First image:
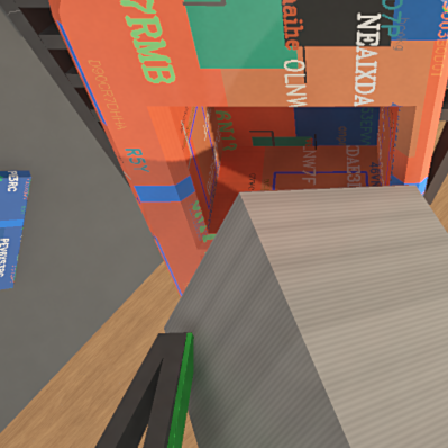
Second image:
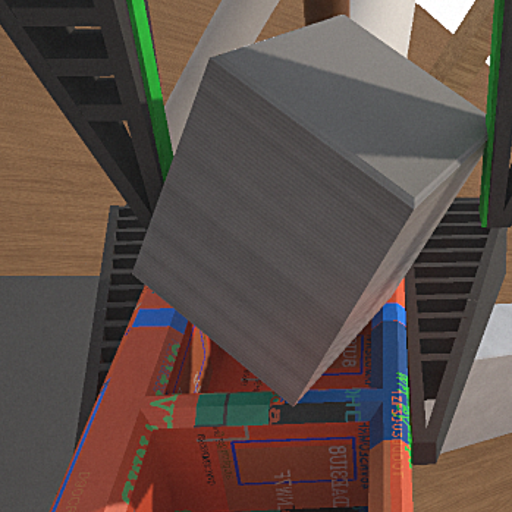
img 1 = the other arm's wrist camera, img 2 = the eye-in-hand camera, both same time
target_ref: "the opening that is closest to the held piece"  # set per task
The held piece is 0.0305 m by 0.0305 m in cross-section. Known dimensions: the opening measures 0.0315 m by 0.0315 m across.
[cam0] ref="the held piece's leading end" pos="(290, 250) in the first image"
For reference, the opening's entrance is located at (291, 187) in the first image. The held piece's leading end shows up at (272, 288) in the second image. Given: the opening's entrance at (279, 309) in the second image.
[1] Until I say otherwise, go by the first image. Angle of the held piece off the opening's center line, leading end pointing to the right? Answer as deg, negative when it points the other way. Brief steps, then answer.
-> Leading end at (290, 250)
20 mm back along its center line: (348, 374)
If it were straight, that would be at (283, 387)
The difference has a component of 65.1 px to the right
At about 7.7 px/mm, that's 65.1 / 7.7 = 8.5 mm
Its tail end leans asin(8.5 / 20) = 25° that way, so its leading end points to the left
Answer: -25

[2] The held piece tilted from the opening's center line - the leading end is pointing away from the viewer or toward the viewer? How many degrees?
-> Toward, 2°

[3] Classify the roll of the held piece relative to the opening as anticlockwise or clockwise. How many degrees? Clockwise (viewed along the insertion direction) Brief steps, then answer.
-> Across its leading end, its midline runs from (201, 262) to (362, 241)
Matched to the opening, that would run from (197, 289) to (374, 215)
So it's rolled about 29° clockwise
Answer: Clockwise, 29°

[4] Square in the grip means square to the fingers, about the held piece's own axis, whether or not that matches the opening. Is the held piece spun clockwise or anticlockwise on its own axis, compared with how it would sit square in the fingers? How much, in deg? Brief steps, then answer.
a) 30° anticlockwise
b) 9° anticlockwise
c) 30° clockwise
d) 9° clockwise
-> Across its leading end, its midline runs from (201, 262) to (362, 241)
Square in the fingers, that would run from (197, 290) to (374, 214)
So it's rolled about 30° clockwise
Answer: c

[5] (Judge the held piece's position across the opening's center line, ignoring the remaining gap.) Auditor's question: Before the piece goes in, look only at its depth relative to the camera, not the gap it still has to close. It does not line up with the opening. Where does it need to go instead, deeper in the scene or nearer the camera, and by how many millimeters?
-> Nearer the camera, 4.4 mm

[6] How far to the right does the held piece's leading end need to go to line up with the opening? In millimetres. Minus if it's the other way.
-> -0.5
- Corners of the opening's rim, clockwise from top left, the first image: (165, 117), (400, 116), (384, 240), (206, 243)
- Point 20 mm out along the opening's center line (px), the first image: (284, 308)
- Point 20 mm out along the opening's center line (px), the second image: (269, 215)
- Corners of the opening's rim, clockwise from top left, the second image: (206, 252), (372, 249), (370, 378), (161, 385)
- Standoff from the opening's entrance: 8.6 mm
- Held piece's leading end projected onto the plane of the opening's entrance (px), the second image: (277, 327)
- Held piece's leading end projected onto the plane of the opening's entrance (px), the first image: (293, 204)

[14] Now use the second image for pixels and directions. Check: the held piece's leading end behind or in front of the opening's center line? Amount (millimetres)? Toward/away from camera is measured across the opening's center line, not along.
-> In front, 4.3 mm

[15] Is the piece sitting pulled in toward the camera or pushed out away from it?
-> Pulled in toward the camera, 4.3 mm.
